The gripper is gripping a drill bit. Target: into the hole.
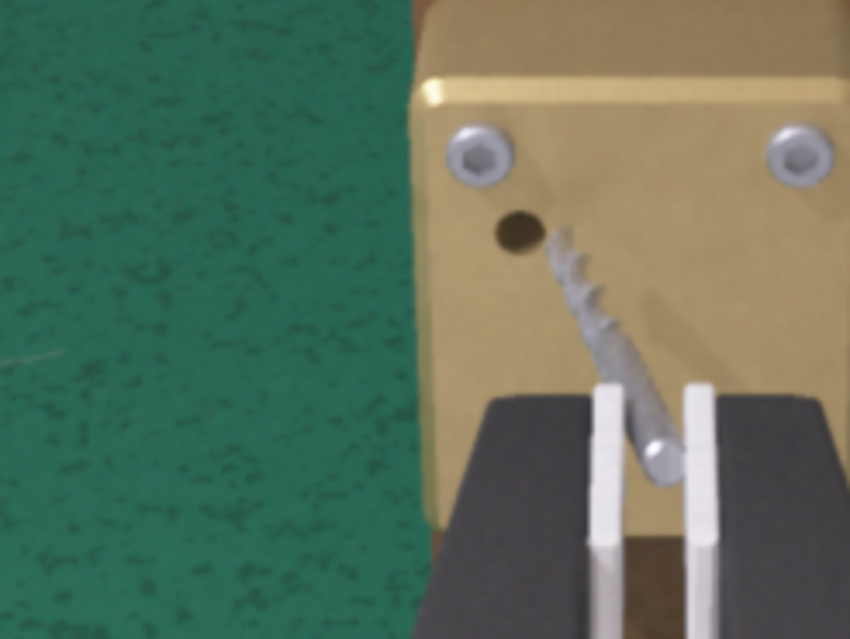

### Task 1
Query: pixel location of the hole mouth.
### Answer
[520, 233]

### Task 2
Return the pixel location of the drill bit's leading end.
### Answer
[559, 239]

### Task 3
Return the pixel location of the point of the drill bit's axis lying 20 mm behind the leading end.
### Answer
[598, 321]

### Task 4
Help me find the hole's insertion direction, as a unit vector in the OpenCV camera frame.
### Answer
[0.00, -0.38, 0.92]

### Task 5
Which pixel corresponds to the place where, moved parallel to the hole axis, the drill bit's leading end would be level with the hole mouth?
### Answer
[560, 217]

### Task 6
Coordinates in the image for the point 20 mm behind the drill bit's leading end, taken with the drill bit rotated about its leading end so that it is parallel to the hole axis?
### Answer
[550, 384]

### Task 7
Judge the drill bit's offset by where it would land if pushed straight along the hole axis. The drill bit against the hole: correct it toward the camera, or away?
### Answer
away

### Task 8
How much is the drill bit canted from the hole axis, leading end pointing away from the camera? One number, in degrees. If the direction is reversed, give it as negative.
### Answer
14

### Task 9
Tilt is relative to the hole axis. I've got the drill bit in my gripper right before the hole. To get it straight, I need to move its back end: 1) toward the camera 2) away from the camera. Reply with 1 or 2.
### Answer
2

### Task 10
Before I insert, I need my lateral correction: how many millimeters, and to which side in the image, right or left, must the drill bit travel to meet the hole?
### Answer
3.0 mm, left

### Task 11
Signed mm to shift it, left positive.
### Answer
3.0 mm
